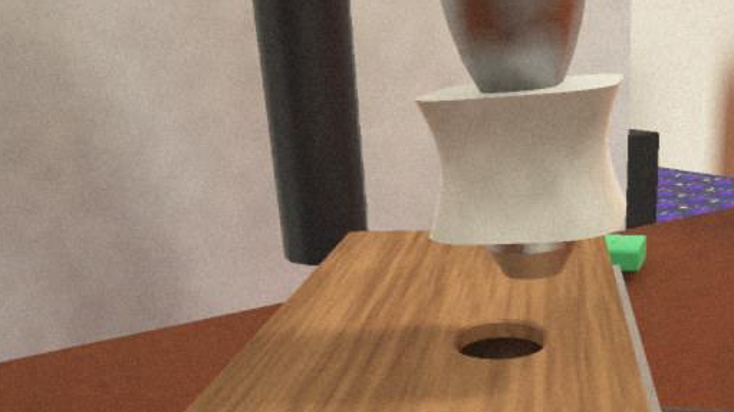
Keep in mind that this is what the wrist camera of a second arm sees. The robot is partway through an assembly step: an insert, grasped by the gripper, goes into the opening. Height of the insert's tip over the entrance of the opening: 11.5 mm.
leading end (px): (534, 268)
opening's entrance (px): (500, 337)
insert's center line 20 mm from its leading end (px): (524, 110)

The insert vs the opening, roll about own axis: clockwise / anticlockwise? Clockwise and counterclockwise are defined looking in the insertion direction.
clockwise

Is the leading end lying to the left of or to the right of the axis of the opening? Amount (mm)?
4.9 mm right

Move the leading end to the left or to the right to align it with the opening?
left

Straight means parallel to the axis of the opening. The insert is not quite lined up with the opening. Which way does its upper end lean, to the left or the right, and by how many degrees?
To the left, 2.8°

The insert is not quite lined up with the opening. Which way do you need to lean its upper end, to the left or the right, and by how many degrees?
To the right, 2.8°

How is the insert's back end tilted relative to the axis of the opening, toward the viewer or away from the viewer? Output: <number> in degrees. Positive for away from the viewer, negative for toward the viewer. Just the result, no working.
0.3

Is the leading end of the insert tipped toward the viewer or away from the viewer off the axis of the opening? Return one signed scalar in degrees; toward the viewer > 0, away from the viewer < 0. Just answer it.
0.3

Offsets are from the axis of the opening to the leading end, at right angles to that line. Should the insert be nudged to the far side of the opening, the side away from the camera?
Yes

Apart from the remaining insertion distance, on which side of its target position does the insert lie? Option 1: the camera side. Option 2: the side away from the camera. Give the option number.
1
